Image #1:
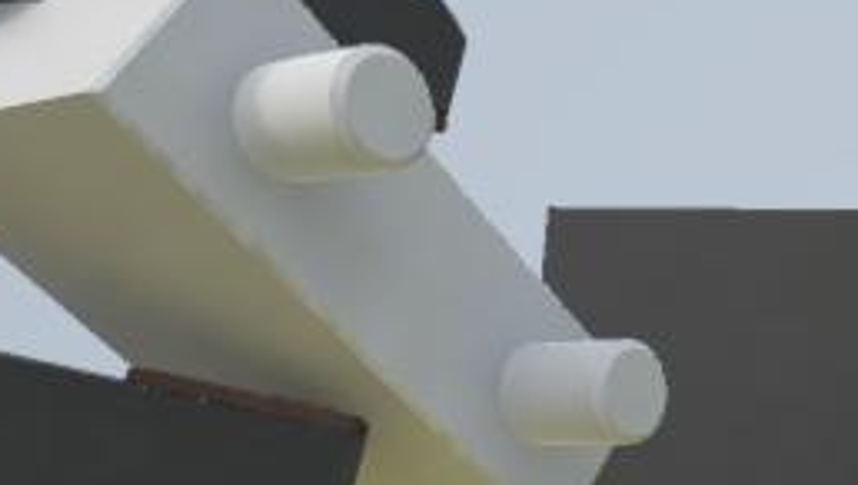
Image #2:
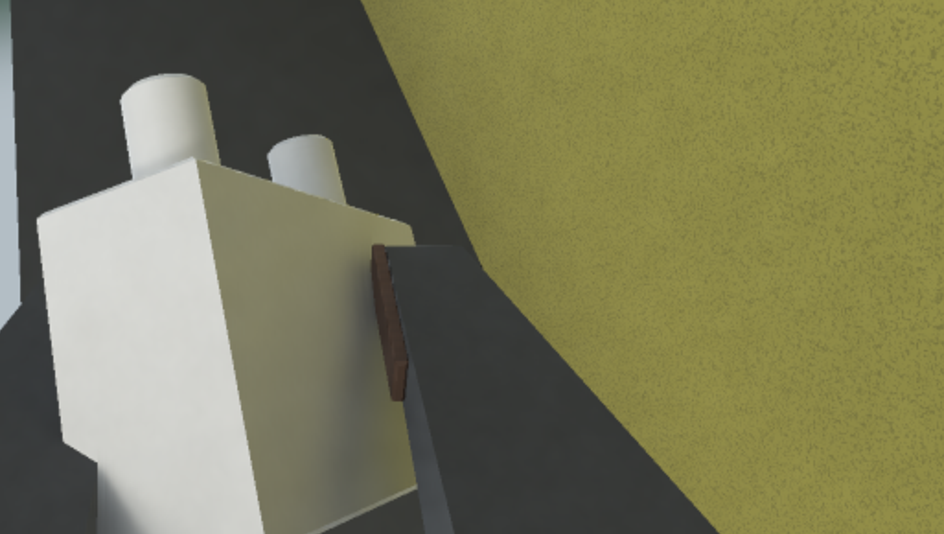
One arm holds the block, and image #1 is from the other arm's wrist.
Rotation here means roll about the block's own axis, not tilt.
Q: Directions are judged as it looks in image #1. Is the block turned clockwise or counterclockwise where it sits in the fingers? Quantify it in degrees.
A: Clockwise, 29 degrees
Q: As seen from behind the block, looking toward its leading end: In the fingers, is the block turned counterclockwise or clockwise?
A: Counterclockwise
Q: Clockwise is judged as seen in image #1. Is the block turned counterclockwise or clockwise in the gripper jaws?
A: Clockwise
